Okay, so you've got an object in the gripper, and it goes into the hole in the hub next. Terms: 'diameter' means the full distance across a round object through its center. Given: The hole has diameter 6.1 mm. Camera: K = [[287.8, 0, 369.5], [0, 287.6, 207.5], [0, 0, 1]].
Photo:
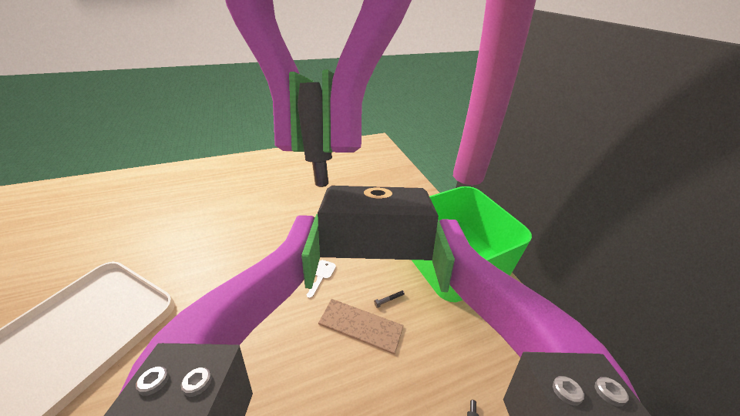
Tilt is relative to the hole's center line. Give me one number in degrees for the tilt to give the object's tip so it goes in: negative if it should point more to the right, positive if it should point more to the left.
+4.2°

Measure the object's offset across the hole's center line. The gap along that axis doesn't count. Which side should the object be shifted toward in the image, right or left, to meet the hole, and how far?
Right, 22.3 mm

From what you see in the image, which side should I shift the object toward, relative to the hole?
The right

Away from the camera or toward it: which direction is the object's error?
Away from the camera.

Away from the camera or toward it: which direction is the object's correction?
Toward the camera.

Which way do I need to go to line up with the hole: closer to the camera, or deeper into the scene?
Closer to the camera.
